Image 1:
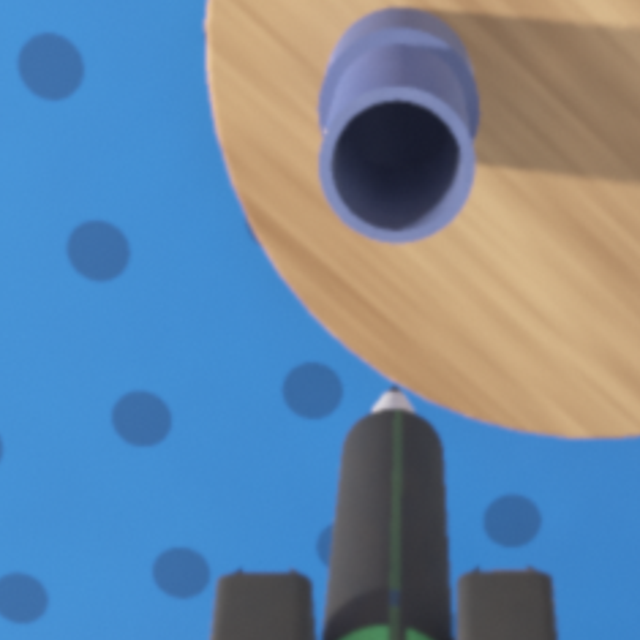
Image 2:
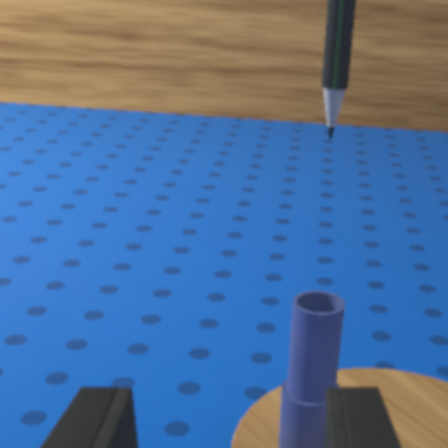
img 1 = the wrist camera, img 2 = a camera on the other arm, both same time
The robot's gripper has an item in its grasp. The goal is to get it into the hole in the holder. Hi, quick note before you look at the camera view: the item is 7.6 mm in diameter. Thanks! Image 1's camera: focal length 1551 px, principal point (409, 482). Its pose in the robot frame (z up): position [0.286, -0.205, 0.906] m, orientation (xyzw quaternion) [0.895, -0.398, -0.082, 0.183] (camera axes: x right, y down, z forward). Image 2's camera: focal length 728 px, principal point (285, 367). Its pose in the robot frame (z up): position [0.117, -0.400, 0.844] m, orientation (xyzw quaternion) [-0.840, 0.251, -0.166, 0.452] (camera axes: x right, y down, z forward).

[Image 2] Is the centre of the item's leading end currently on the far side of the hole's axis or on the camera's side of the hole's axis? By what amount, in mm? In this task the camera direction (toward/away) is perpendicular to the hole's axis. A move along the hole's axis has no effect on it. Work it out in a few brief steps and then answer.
Leading end at (330, 138), hole at (318, 302)
Gap along the axis ≈ 56.7 mm
Pushed straight in, it lands at (315, 310)
Its miss has a component of 8.9 px towards the camera
Scale that way ≈ 1.38 px/mm
Offset = 8.9 / 1.38 = 6.4 mm
So: camera's side, 6.4 mm
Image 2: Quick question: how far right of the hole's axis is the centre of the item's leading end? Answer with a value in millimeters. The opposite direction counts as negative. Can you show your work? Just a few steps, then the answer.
Leading end at (330, 138), hole at (318, 302)
Gap along the axis ≈ 56.7 mm
Pushed straight in, it lands at (315, 310)
Its miss has a component of 2.2 px left
Scale that way ≈ 2.97 px/mm
Offset = 2.2 / 2.97 = 0.7 mm
So: -0.7
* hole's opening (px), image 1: (396, 166)
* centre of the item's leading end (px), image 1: (394, 389)
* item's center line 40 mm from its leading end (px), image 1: (388, 623)
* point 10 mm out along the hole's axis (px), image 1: (396, 185)
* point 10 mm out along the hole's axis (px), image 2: (321, 275)
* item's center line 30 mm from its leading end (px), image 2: (339, 25)
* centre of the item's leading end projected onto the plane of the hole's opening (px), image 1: (399, 223)
